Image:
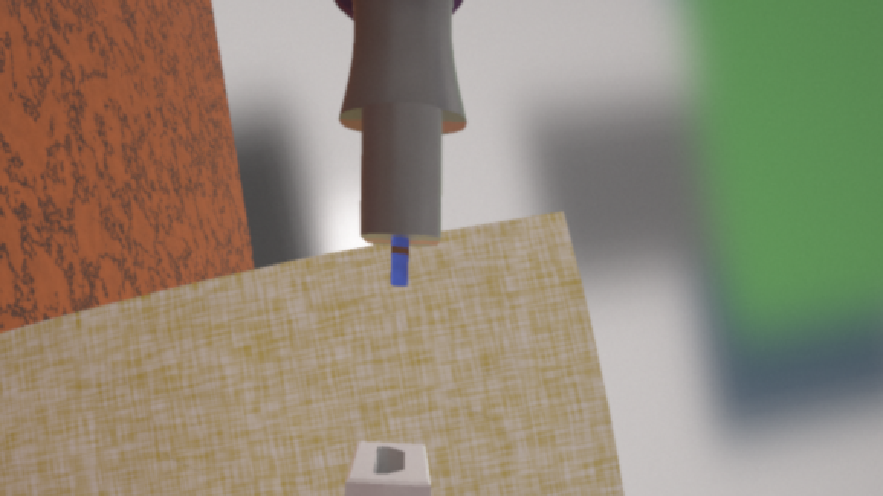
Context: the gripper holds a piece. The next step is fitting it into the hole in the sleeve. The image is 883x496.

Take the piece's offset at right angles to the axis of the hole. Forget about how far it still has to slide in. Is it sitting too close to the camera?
No
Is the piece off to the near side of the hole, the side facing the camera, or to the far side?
far
